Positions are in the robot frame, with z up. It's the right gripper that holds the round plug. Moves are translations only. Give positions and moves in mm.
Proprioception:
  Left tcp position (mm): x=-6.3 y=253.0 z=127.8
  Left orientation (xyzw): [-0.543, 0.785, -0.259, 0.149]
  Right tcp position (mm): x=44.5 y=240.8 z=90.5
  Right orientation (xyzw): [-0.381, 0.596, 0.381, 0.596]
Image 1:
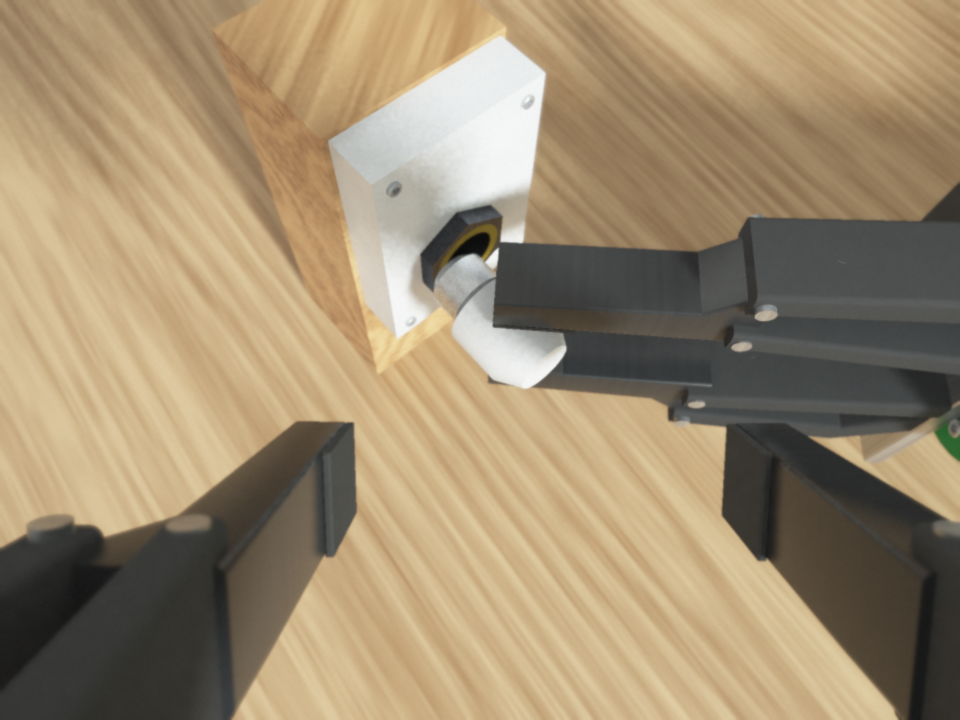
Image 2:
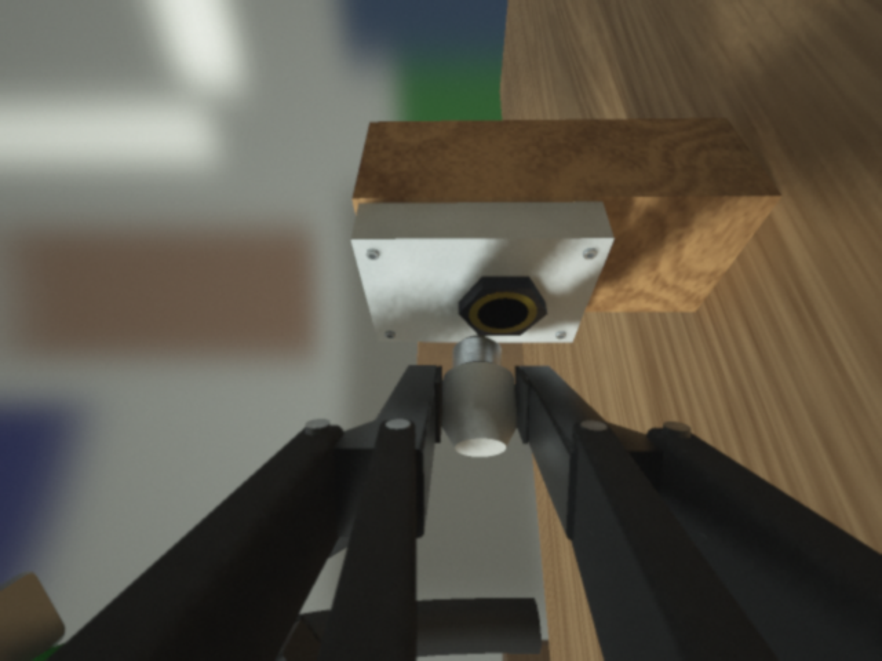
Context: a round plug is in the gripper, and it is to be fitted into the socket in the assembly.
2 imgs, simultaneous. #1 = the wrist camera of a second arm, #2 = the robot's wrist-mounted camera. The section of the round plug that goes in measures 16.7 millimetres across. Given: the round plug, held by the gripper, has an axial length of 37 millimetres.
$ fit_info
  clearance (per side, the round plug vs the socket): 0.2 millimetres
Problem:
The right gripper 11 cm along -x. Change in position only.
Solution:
x=-110.0 y=0.0 z=0.0
